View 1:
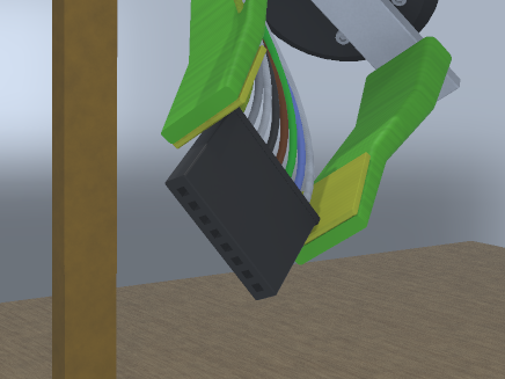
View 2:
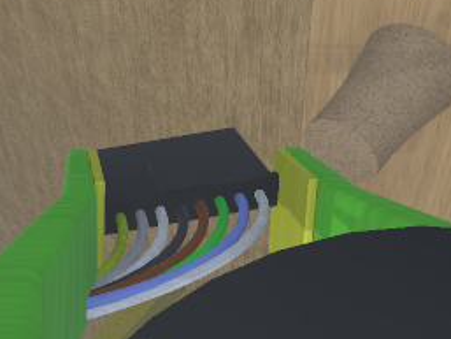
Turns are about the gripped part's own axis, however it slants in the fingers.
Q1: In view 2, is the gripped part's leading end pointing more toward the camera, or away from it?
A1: Away

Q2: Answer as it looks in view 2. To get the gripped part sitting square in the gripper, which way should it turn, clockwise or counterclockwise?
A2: Clockwise

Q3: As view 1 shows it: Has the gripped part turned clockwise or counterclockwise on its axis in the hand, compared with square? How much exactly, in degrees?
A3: Clockwise, 7°

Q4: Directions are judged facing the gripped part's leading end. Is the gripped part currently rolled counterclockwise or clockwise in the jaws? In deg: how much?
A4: Clockwise, 7°

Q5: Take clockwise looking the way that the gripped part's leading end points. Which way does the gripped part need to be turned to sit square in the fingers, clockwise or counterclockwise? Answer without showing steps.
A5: Clockwise
